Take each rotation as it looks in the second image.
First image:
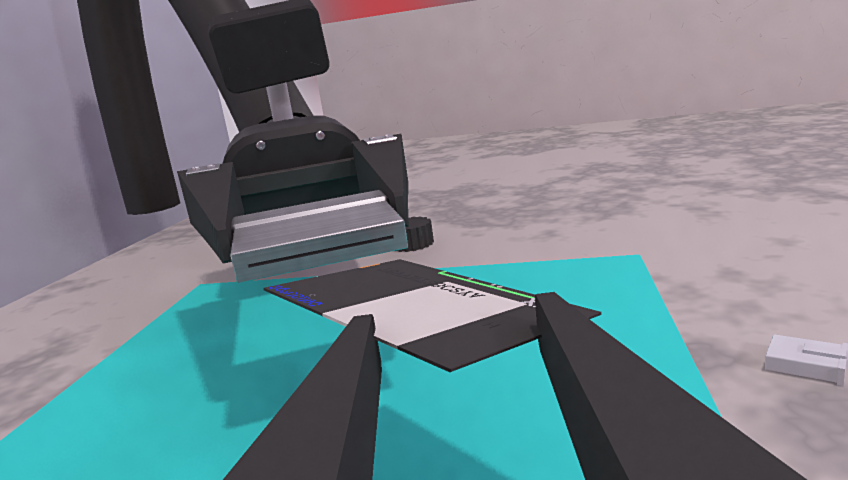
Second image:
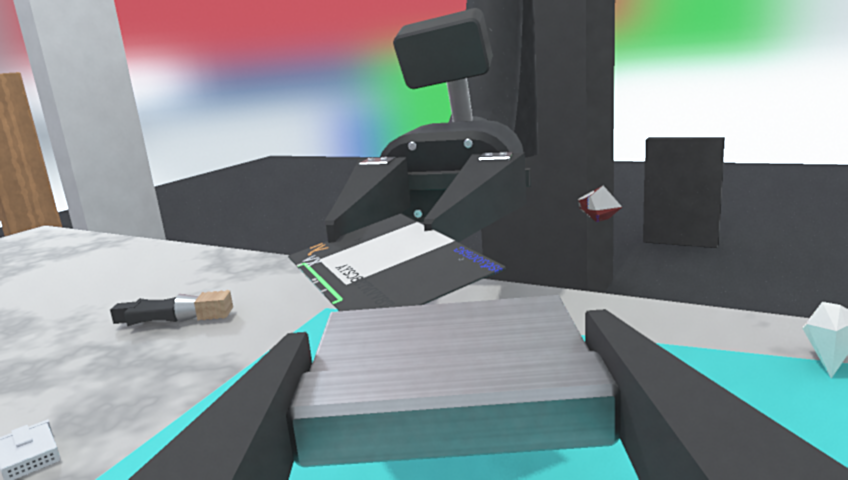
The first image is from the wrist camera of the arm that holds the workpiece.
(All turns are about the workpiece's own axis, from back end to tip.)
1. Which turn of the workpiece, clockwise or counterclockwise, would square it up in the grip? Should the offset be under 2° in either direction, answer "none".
clockwise
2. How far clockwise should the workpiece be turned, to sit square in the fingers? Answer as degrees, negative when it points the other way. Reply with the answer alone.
8
